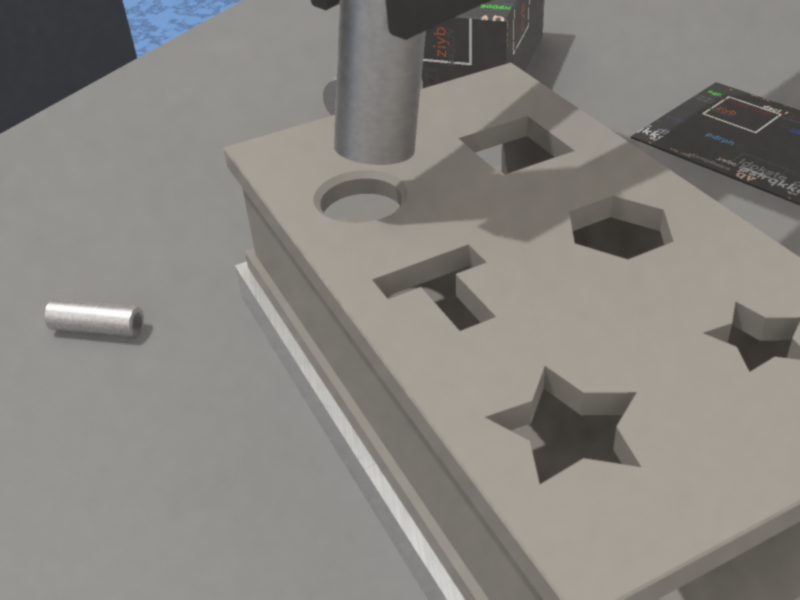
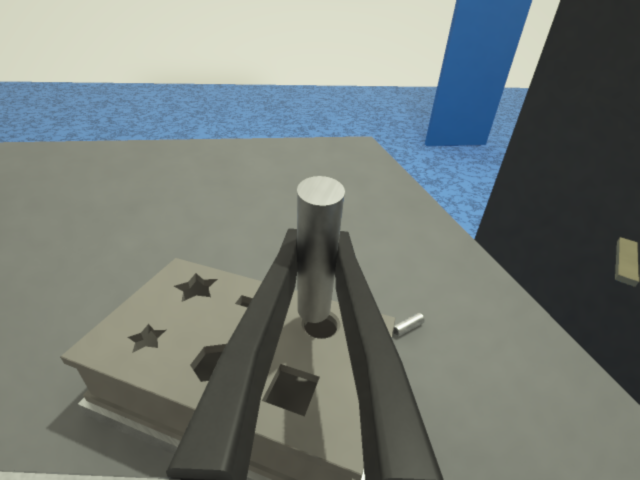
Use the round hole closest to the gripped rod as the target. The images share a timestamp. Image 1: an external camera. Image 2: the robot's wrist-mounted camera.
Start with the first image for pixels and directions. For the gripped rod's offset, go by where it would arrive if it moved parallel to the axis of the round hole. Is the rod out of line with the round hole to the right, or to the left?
right
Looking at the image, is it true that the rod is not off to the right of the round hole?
No
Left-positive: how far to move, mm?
4.1 mm
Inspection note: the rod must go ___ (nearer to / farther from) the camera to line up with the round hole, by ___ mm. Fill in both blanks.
Farther from, 2.3 mm
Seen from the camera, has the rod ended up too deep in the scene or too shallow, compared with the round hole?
Too shallow
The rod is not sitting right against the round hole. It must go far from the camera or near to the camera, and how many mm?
Far from the camera, by 2.3 mm.
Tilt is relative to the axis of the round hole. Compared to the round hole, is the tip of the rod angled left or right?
Left.
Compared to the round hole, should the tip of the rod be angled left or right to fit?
Right.
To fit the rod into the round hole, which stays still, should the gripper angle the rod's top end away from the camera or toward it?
Angle the top end 8 degrees toward the camera.
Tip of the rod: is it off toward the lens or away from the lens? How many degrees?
Toward the lens, 8°
